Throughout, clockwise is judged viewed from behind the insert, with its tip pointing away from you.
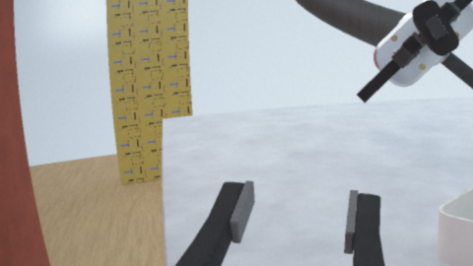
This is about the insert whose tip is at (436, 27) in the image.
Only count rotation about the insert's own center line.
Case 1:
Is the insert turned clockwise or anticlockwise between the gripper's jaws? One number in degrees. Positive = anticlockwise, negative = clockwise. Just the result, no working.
13
